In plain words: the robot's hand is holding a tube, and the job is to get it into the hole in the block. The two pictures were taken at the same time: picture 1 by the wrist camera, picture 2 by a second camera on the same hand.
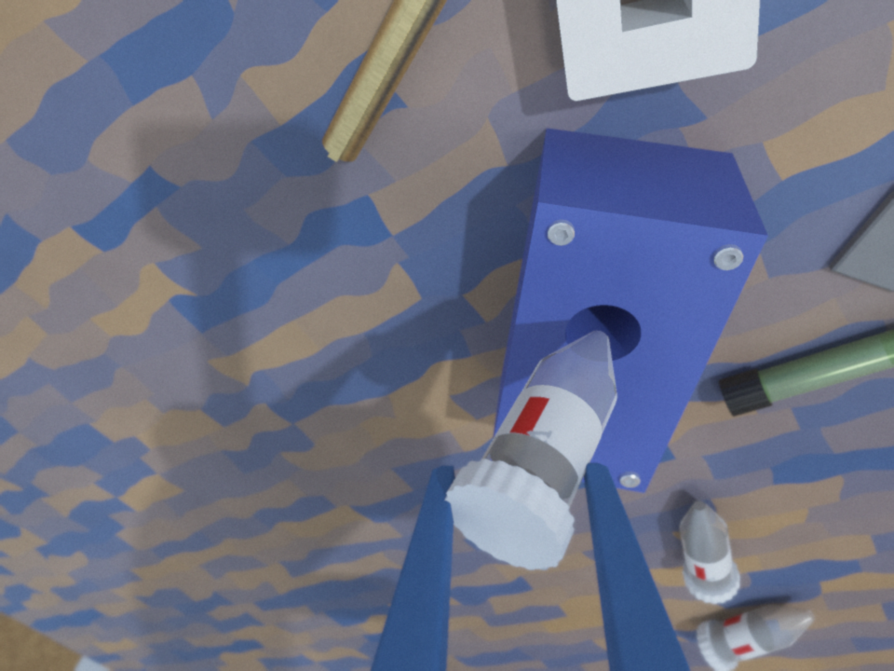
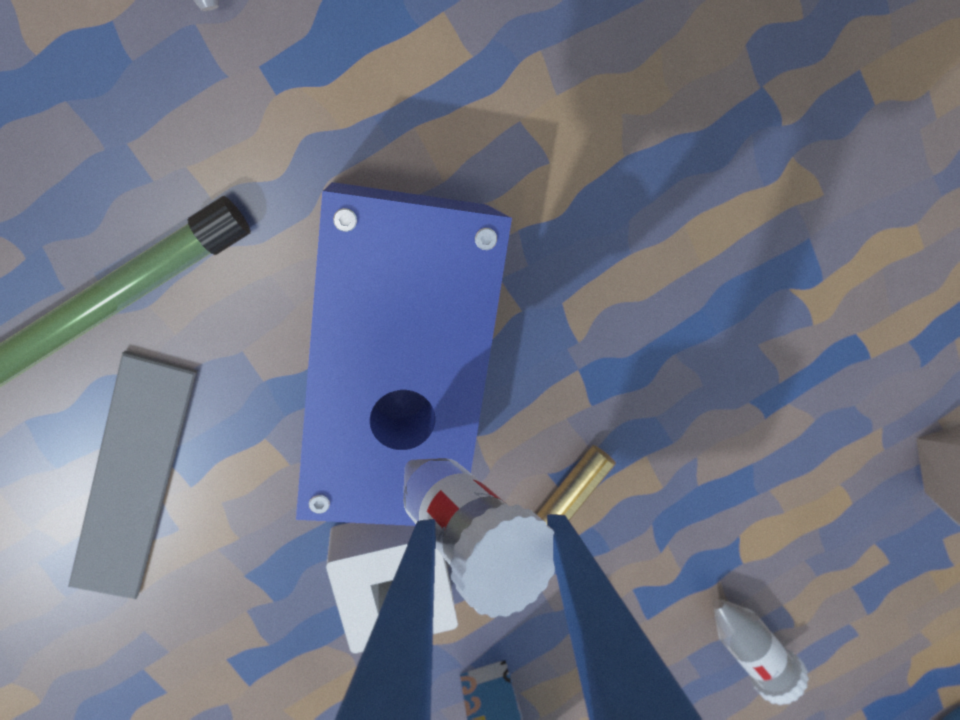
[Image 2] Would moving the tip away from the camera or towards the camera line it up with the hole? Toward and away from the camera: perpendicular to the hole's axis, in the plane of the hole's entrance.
towards
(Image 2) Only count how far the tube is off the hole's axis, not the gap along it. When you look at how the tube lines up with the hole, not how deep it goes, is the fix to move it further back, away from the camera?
No
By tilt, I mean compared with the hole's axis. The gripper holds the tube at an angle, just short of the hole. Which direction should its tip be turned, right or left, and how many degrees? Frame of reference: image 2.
Right, 19 degrees
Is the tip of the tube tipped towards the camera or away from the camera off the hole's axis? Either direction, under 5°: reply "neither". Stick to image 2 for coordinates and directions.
neither
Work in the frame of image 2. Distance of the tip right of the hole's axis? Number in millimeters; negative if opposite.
1.0
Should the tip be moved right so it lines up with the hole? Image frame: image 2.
no
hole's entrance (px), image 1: [602, 334]
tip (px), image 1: [599, 338]
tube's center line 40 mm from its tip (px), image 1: [520, 492]
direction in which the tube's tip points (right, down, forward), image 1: [0.47, -0.62, 0.63]
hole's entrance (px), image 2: [402, 420]
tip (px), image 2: [412, 467]
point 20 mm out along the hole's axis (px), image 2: [406, 455]
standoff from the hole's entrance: 10.7 mm
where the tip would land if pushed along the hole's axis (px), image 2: [409, 448]
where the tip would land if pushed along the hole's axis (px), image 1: [598, 306]
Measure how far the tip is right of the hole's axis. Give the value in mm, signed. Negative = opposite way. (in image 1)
-0.7
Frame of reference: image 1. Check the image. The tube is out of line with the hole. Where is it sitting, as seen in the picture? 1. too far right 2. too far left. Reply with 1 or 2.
2
